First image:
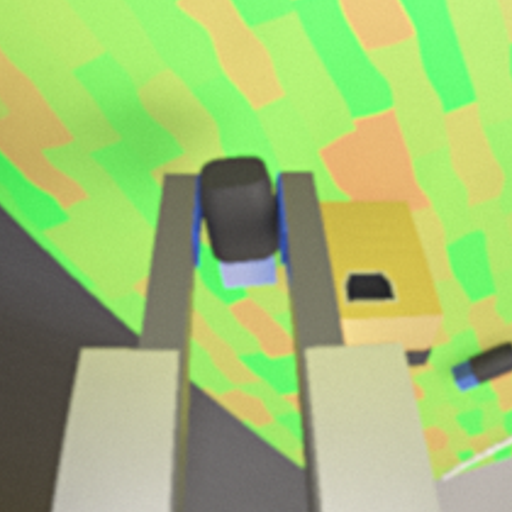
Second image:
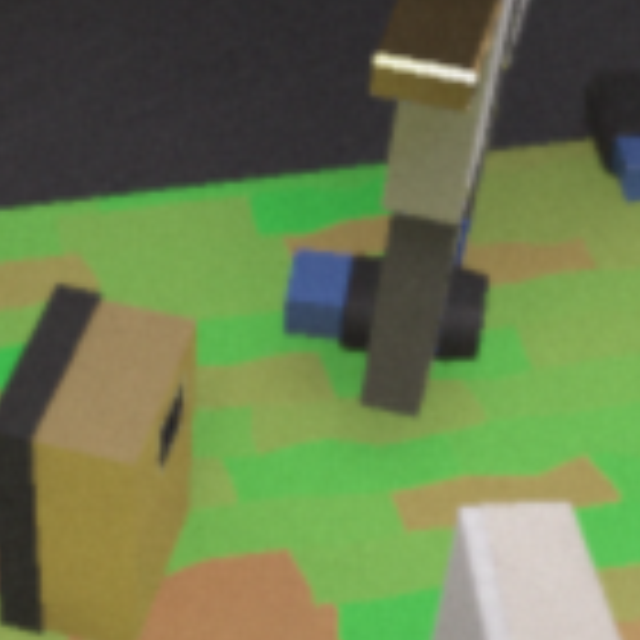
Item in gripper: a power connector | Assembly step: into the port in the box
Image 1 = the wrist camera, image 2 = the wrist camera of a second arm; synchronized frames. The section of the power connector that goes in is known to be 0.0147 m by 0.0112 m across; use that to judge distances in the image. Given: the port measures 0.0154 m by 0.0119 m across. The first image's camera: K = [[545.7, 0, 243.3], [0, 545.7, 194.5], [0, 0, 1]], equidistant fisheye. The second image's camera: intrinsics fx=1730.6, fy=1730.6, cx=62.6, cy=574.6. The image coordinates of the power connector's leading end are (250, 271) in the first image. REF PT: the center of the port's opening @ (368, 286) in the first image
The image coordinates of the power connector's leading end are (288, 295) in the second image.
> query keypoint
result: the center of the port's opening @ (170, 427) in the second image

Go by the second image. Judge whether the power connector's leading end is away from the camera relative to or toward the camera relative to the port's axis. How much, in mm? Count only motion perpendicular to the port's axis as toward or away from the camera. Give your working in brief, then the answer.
The second image: tip at (288, 295), port at (170, 427)
The first image: tip at (250, 271), port at (368, 286)
Let g be the gap along the axis, d the offset away from the second image's camera, and s the offset downward in the second image
s ≈ -29.0 mm
In the second image it looks 16.5 mm out along the axis: 0.98 g + 0.19 d + 0.01 s = 16.5
In the first image it looks -34.2 mm across the axis (right is positive): -0.9 d + 0.43 s = -34.2
Solving: g = 12.5 mm, d = 24.1 mm
So: 24.1 mm away
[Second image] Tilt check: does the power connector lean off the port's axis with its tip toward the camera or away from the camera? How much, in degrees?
4° toward
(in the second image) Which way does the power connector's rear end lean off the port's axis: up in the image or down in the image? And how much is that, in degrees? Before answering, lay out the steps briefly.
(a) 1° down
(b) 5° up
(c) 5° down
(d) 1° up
Tip at (288, 295)
30 mm back along its center line: (444, 313)
If it were straight, that would be at (441, 326)
The difference has a component of 14.6 px up in the image
At about 5.32 px/mm, that's 14.6 / 5.32 = 2.7 mm
Its rear end leans asin(2.7 / 30) = 5° that way, so its tip points down in the image
So: b
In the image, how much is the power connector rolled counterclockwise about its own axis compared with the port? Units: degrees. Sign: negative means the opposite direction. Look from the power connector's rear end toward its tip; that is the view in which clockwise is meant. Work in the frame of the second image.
1
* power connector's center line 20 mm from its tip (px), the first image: (241, 222)
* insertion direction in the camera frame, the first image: [0.01, 0.77, 0.64]
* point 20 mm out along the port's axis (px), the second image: (275, 451)
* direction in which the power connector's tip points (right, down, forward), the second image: [-0.97, -0.14, 0.17]
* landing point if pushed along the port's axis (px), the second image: (226, 282)
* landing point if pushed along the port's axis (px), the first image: (250, 298)
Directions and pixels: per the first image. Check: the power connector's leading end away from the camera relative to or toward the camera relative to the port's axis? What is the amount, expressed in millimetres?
10.4 mm toward
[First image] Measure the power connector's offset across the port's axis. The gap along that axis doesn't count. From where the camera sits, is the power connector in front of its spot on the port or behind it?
in front
